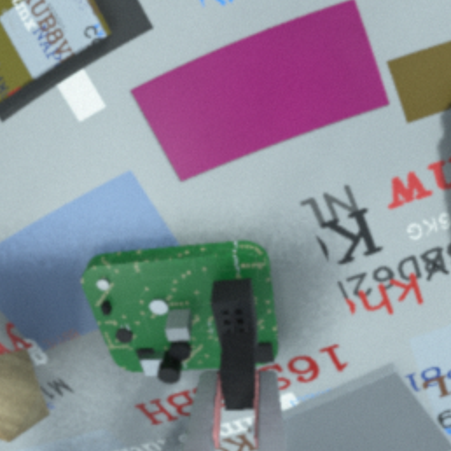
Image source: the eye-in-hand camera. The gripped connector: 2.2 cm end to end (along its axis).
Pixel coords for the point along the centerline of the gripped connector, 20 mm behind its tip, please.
(238, 386)
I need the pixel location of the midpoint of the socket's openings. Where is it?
(234, 326)
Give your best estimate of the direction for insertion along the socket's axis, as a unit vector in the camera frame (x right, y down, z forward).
[-0.05, -0.64, 0.77]
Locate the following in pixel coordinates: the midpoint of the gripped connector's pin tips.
(241, 329)
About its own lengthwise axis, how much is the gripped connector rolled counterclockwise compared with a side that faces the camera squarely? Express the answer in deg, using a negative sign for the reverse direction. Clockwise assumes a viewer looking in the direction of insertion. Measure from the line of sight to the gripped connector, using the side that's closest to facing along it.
+5
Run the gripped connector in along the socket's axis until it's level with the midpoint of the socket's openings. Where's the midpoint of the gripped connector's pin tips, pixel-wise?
(241, 326)
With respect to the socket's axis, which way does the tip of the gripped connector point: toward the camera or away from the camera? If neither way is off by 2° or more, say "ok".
ok
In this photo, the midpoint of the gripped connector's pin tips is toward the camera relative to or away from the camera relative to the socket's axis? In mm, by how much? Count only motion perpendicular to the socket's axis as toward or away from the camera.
0 mm
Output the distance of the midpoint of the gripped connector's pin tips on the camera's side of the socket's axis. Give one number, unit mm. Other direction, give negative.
0
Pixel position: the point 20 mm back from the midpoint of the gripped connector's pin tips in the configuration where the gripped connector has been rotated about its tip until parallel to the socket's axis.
(238, 386)
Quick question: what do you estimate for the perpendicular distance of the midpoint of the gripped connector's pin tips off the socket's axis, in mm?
2 mm
